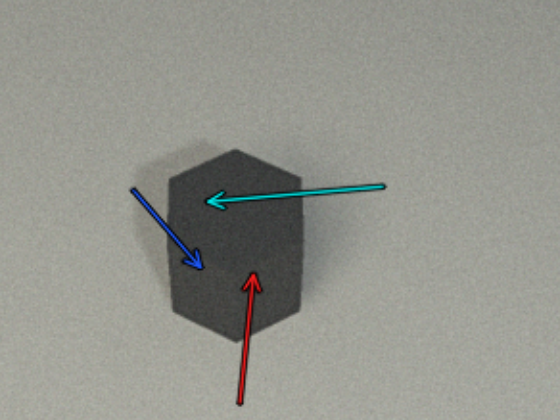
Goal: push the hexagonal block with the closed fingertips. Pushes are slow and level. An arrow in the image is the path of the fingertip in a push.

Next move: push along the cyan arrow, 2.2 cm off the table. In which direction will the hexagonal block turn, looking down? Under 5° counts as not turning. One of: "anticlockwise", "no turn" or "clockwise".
anticlockwise
